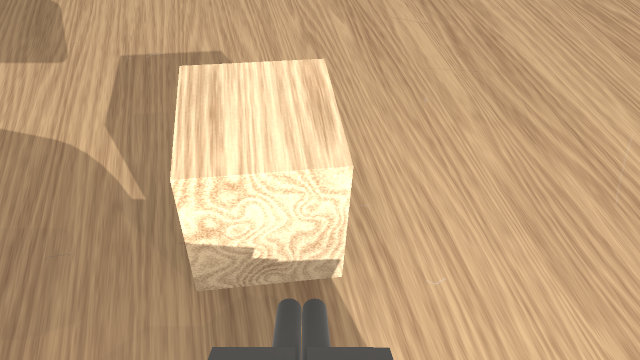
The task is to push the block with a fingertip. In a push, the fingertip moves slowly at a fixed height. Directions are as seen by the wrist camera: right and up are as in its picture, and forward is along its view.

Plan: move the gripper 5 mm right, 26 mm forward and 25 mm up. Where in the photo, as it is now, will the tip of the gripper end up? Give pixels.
(321, 231)

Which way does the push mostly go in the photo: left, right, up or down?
up

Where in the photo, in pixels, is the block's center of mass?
(261, 172)

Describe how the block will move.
It slides, and turns counterclockwise by about 25° (seen from above).

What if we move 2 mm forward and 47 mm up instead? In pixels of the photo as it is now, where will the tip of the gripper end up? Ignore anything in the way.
(301, 154)

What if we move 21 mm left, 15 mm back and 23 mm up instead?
(203, 260)

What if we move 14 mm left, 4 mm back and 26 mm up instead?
(244, 238)

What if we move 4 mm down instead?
(301, 358)
